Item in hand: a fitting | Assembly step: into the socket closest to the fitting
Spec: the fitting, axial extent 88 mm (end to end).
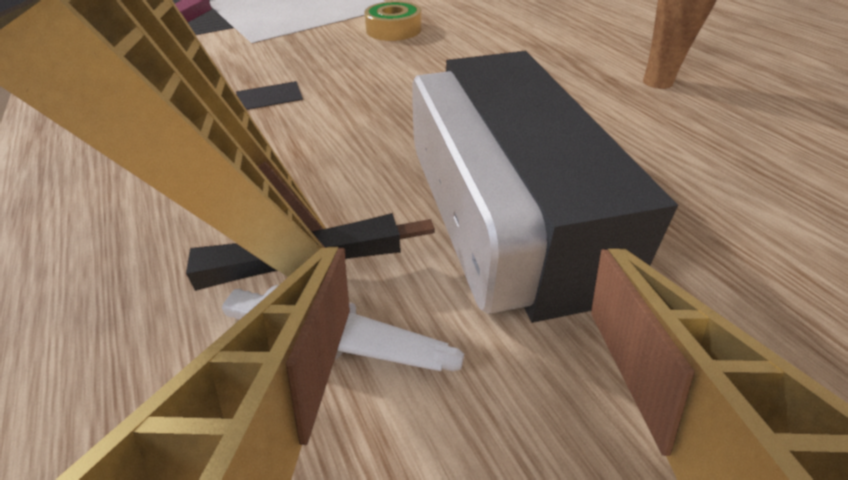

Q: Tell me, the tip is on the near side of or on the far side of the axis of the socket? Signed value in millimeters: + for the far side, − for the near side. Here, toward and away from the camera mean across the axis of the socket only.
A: 3.9
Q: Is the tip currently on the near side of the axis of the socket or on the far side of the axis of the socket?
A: Far side
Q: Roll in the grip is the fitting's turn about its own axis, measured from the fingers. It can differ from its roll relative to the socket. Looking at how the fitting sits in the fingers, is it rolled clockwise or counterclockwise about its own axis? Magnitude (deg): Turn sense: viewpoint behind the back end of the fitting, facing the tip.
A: Hard to tell from this view: probably between 20 degrees clockwise and 11 degrees counterclockwise. I'd look again from closer, or from another side.
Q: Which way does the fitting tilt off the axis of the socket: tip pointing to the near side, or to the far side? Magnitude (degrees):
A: 1 degree to the far side
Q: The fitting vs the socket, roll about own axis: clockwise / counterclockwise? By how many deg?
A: Hard to tell from this view: somewhere between 10 degrees clockwise and 21 degrees counterclockwise. A closer look or another angle would help.
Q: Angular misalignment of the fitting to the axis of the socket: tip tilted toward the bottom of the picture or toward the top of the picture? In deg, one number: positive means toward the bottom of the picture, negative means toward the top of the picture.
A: -1
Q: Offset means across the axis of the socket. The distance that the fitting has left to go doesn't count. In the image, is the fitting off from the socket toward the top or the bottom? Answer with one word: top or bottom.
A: bottom
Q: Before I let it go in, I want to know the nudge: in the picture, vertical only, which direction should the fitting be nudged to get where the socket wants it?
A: Up
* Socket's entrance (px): (456, 218)
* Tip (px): (432, 226)
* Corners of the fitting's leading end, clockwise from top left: (431, 218), (434, 228), (434, 233), (431, 223)
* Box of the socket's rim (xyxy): [453, 210, 458, 226]
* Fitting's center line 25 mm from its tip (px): (368, 237)
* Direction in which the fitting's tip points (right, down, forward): [0.97, -0.18, 0.15]
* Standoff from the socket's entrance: 8.5 mm
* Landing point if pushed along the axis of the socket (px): (454, 222)
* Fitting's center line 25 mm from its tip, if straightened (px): (368, 236)
